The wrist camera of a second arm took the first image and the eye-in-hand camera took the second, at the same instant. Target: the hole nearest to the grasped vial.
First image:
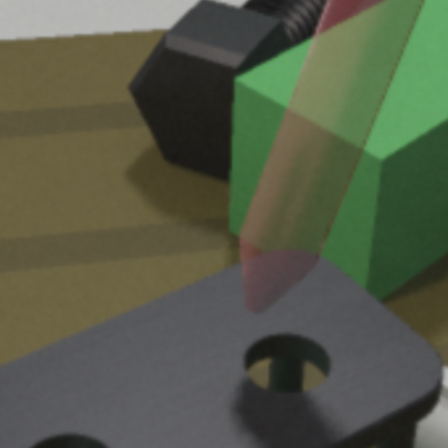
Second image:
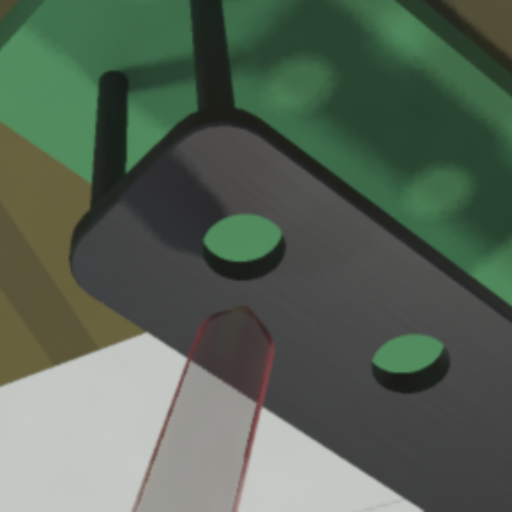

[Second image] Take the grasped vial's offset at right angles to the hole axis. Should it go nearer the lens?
Yes
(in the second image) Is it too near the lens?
No
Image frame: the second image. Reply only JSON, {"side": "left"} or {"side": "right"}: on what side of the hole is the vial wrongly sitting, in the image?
{"side": "left"}
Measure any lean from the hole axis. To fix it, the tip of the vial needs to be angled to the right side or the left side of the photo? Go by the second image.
It needs to be angled to the left side.
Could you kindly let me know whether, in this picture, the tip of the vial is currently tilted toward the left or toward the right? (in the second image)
The tip is tilted toward the right.
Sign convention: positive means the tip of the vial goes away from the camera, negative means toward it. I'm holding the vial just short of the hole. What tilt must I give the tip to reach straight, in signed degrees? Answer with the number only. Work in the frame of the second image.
-15
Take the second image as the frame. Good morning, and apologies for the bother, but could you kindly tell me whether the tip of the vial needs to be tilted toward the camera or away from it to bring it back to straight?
Toward
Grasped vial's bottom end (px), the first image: [255, 308]
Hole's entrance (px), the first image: [287, 362]
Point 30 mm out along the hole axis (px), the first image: [303, 161]
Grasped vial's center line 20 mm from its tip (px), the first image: [311, 165]
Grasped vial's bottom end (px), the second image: [244, 313]
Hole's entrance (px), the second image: [243, 248]
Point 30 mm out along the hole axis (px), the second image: [264, 424]
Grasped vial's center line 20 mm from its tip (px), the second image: [219, 398]
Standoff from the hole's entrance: 7.5 mm
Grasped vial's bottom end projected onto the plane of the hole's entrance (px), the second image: [240, 275]
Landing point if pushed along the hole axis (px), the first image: [252, 354]
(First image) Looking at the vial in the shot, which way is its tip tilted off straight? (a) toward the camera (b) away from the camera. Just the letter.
a
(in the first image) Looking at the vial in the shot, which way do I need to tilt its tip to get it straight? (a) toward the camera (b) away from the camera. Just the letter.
b
